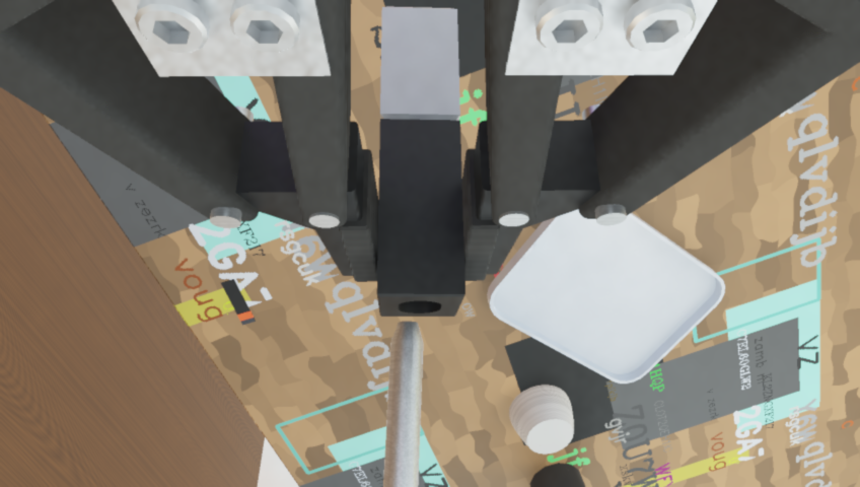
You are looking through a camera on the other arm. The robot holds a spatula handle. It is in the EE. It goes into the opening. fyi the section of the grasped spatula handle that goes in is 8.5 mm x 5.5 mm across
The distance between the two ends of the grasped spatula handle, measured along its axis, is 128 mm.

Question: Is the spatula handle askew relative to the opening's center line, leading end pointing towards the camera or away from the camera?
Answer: towards

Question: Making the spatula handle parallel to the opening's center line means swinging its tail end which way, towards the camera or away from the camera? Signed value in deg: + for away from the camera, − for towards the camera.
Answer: -4

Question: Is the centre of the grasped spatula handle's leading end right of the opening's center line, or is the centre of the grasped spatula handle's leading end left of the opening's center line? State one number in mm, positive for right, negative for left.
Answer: -2.3

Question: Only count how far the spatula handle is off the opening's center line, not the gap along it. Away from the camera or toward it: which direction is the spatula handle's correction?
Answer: Toward the camera.

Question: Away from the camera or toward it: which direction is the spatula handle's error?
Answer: Away from the camera.

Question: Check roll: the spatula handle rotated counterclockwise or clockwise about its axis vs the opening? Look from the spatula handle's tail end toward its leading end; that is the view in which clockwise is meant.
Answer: clockwise

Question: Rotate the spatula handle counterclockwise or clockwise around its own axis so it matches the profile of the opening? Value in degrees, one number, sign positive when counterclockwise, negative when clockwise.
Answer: 16

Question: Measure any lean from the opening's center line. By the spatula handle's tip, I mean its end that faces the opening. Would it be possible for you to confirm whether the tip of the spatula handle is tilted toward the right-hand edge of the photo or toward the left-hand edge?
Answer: It is tilted toward the right-hand edge.

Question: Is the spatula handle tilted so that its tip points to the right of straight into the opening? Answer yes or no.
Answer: yes

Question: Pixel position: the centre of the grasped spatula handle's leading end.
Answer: (407, 322)

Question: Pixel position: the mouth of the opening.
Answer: (419, 307)

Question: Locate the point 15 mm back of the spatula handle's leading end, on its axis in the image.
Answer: (404, 401)

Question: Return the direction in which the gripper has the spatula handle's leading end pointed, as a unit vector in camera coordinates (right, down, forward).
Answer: [0.04, -0.97, 0.24]

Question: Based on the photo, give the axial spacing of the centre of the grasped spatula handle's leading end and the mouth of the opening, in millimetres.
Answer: 2.7

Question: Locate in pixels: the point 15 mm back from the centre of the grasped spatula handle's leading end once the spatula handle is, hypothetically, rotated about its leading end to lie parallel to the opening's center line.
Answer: (407, 401)

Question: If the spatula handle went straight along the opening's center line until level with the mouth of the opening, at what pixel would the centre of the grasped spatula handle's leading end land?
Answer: (407, 309)
